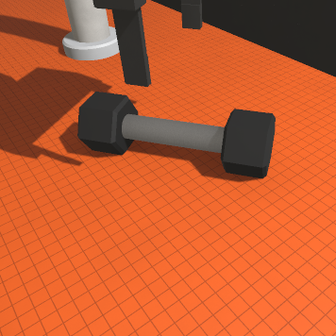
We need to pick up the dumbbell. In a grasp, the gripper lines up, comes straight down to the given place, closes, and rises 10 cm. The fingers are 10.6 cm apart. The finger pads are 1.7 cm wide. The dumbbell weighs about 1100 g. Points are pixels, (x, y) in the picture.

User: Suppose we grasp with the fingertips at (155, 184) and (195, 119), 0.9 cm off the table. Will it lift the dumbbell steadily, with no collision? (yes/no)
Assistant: yes
